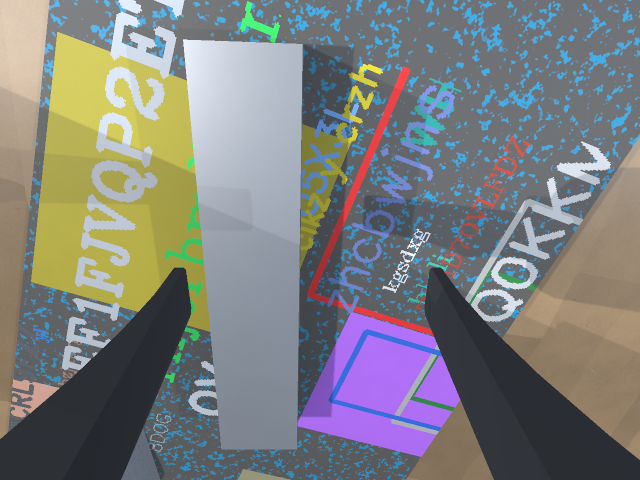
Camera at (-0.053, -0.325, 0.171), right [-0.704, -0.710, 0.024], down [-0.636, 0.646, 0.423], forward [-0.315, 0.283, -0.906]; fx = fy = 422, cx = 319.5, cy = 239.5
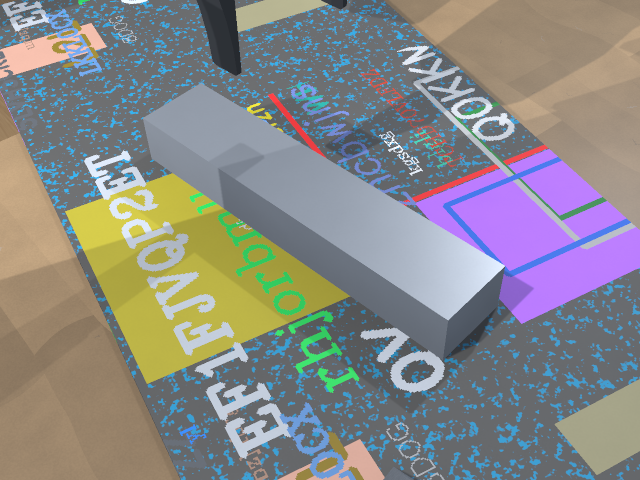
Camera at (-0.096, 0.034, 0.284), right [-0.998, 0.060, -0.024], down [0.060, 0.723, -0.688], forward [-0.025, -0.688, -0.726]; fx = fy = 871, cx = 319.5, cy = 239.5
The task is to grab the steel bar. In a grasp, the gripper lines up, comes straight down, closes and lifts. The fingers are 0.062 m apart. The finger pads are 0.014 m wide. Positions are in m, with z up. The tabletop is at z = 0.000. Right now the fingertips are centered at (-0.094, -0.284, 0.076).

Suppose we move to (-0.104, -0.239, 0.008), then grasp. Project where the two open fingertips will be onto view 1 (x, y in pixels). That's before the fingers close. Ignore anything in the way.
(184, 284) and (324, 284)

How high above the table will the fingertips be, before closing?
0.008 m

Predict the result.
It's held firmly, and lifts cleanly.

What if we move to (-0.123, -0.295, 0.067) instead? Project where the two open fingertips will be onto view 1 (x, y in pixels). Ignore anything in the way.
(299, 306) and (508, 305)

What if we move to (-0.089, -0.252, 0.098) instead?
(60, 411) and (330, 408)
